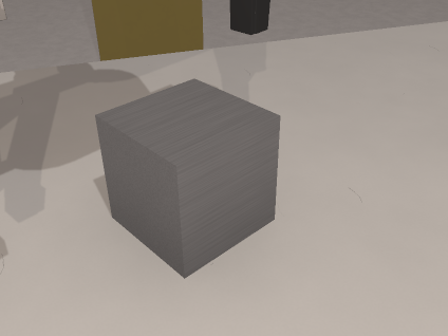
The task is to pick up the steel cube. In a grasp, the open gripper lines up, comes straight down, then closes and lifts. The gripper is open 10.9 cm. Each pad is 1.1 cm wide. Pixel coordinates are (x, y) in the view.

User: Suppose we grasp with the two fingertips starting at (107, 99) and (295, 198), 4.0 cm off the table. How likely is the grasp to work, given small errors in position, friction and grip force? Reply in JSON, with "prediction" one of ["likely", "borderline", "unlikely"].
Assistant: {"prediction": "likely"}
